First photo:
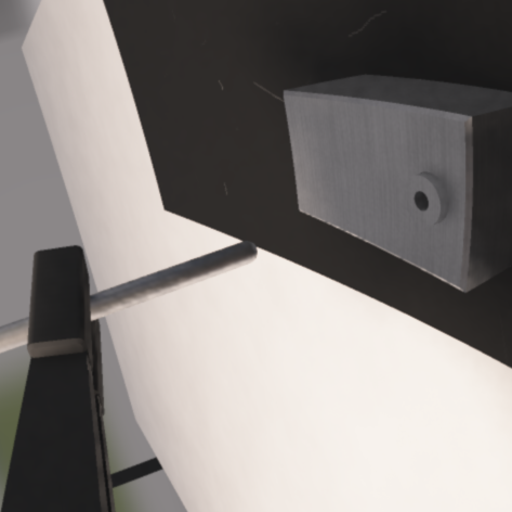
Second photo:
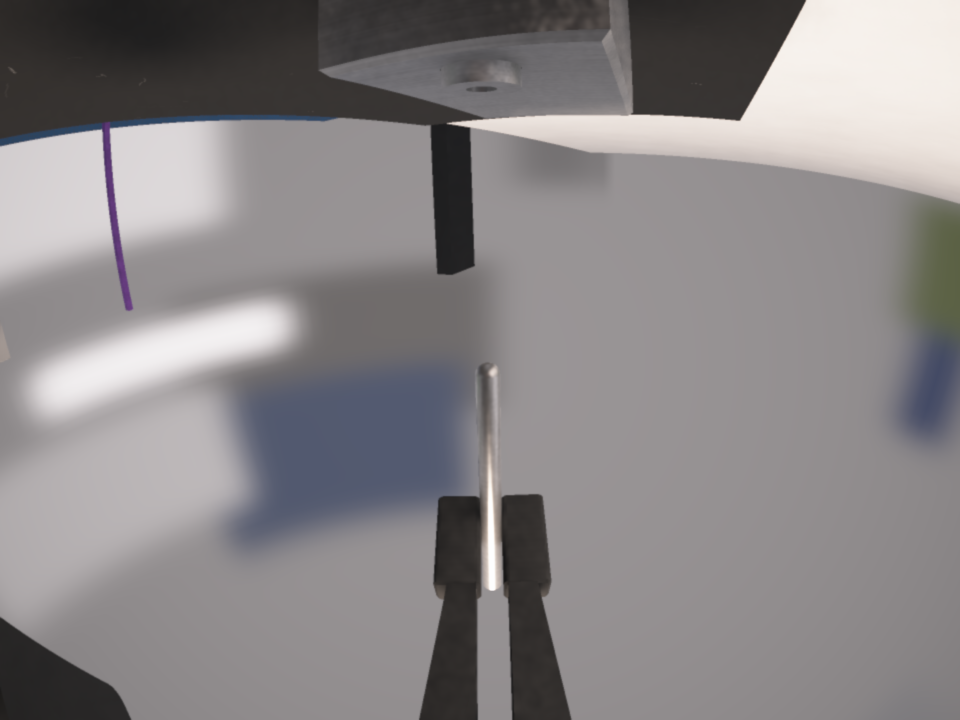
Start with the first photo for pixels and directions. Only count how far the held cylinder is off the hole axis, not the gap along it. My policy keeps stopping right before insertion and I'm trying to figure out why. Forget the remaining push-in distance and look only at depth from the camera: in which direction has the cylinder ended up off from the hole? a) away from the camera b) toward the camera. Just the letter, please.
a
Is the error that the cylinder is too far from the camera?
Yes
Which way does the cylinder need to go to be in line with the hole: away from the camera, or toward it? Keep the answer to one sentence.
It needs to go toward the camera.
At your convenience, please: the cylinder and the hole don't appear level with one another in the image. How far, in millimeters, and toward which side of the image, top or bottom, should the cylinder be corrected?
Toward the bottom, 2 mm
